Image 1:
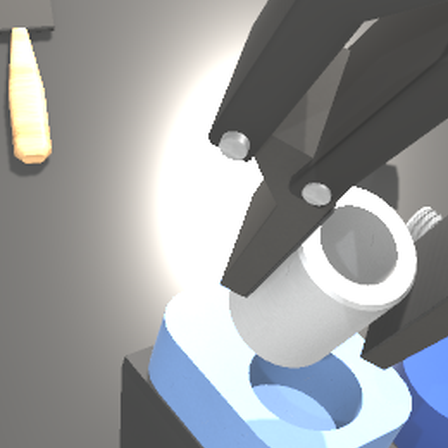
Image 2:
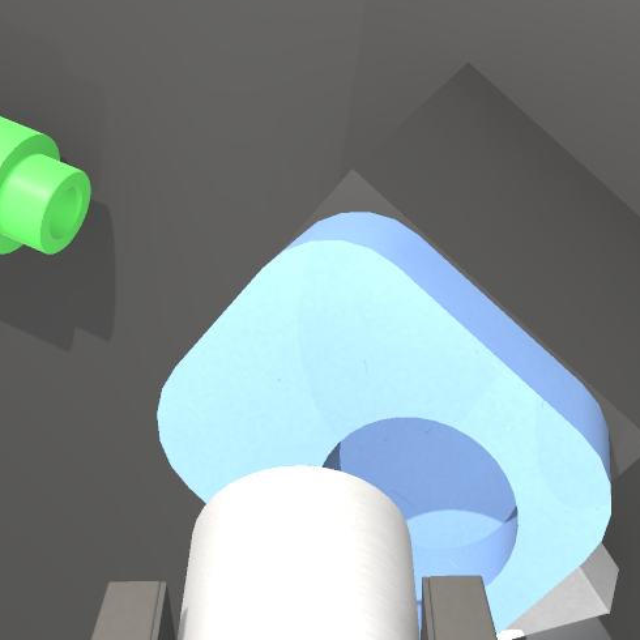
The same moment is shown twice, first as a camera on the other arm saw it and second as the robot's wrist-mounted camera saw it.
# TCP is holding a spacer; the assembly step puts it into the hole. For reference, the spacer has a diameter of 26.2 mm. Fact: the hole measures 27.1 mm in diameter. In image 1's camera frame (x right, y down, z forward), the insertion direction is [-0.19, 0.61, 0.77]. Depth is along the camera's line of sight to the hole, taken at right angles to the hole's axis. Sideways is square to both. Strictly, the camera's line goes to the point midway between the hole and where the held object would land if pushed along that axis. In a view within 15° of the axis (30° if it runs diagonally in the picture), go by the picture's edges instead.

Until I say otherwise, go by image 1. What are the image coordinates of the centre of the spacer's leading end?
[284, 311]
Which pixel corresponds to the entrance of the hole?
[306, 384]
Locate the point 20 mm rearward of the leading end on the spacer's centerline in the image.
[331, 269]
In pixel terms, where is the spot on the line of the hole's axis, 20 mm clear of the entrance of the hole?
[337, 321]
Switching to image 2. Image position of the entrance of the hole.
[413, 513]
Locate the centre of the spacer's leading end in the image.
[301, 548]
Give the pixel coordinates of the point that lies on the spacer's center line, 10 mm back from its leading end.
[299, 616]
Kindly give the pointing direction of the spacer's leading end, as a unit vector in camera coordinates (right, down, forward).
[0.01, -0.51, 0.86]
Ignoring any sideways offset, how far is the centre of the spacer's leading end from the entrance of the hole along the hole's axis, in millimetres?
16 mm
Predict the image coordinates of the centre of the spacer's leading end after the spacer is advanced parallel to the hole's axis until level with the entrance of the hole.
[332, 488]
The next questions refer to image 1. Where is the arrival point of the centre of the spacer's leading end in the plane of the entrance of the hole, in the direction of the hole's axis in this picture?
[261, 362]
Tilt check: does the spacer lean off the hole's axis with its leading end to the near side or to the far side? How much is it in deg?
Far side, 15 deg
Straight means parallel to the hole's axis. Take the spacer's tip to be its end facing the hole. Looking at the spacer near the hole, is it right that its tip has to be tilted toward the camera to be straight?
Yes
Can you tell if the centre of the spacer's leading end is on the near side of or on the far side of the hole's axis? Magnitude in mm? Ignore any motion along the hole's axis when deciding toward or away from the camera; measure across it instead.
Far side, 1 mm
